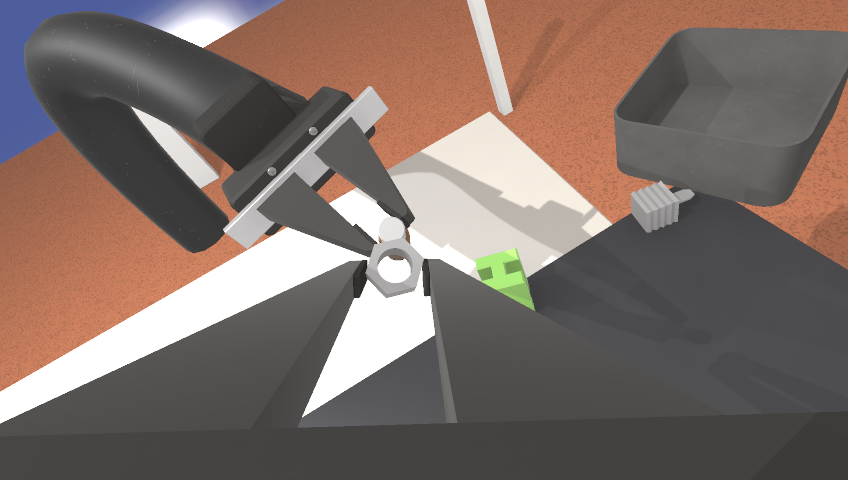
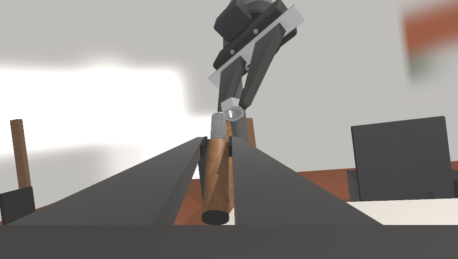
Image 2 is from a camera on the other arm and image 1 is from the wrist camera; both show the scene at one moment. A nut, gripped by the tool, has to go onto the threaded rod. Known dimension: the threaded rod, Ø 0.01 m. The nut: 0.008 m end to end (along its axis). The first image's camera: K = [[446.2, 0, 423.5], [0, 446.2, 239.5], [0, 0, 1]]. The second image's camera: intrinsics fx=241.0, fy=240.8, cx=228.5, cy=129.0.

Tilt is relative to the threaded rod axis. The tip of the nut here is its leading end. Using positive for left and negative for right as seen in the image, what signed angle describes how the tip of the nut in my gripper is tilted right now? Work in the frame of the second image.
-10°

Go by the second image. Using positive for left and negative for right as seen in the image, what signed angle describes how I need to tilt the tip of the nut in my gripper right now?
10°

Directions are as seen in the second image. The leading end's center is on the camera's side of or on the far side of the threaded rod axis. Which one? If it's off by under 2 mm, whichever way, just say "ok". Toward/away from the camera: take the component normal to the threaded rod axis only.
far side

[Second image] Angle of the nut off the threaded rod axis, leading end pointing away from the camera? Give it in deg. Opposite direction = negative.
3
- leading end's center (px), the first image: x=393, y=271
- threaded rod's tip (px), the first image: x=391, y=229
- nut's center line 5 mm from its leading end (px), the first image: x=394, y=267
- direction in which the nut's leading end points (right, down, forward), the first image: [-0.11, 0.27, 0.96]
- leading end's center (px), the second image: x=233, y=114
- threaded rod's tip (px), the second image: x=219, y=116
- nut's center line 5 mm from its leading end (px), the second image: x=232, y=109
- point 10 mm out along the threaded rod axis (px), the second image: x=219, y=105
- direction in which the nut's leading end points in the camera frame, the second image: [0.18, 0.79, -0.58]
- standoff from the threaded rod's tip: 13.1 mm
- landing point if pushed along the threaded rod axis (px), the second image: x=233, y=127
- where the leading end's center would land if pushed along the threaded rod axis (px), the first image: x=395, y=272

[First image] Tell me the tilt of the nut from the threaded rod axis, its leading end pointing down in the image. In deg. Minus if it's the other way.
9
